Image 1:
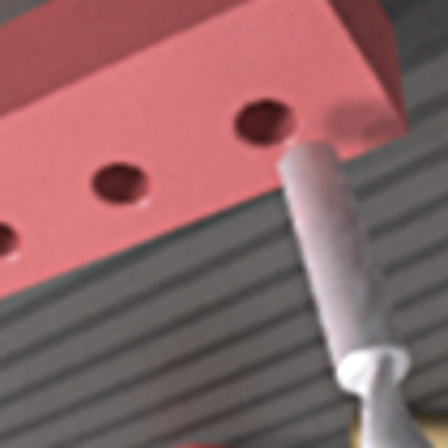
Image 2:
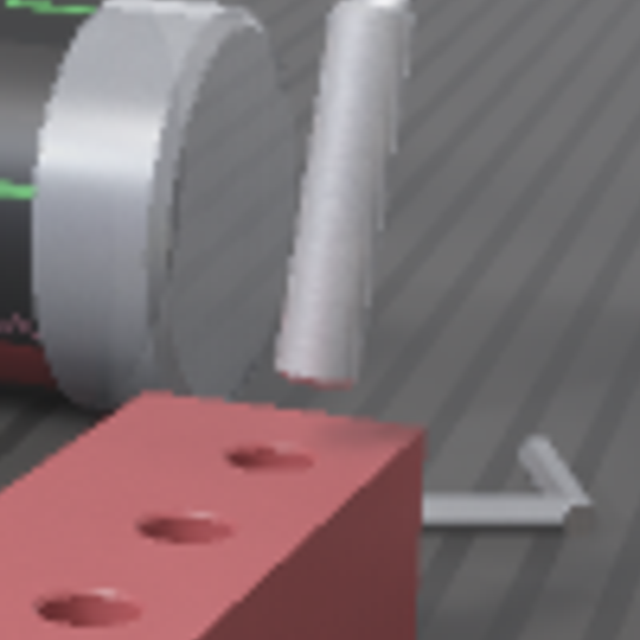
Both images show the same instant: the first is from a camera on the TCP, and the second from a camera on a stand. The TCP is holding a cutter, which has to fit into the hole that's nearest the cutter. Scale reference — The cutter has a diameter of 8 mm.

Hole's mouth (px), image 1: (266, 125)
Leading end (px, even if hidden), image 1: (308, 159)
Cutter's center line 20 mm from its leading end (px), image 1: (344, 272)
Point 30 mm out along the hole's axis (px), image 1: (269, 295)
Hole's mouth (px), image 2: (270, 457)
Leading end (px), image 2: (315, 381)
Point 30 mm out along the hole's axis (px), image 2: (280, 143)
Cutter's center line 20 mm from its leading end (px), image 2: (349, 172)
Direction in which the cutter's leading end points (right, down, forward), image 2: [-0.17, 0.96, 0.23]
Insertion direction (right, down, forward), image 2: [-0.05, 0.93, 0.36]
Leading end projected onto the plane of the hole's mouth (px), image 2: (312, 448)
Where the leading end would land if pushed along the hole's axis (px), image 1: (306, 126)
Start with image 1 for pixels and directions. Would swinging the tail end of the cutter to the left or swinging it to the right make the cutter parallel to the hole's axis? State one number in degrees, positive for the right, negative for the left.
-10
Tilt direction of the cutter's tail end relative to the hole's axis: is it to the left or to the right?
Right
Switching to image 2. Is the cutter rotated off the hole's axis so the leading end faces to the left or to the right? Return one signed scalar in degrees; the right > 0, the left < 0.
-7
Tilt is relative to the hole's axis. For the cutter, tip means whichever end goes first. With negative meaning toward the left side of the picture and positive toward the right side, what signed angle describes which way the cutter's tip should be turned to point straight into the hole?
+7°
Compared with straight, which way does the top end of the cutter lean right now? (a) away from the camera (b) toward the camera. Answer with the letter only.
a
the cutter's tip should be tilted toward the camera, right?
no
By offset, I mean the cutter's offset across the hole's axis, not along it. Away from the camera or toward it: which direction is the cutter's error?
Away from the camera.
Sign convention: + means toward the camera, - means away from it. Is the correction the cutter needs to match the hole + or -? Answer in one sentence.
The correction is +.
